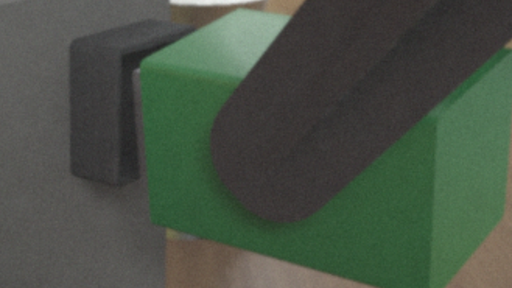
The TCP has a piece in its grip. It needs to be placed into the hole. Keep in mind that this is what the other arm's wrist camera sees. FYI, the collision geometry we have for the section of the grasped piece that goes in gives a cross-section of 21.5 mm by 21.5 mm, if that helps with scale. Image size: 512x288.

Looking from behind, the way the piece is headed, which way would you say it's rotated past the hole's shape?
Counterclockwise.

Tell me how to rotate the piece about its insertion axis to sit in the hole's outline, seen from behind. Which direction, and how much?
Clockwise, 7.7 degrees

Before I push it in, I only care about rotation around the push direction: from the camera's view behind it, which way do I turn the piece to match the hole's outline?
Clockwise
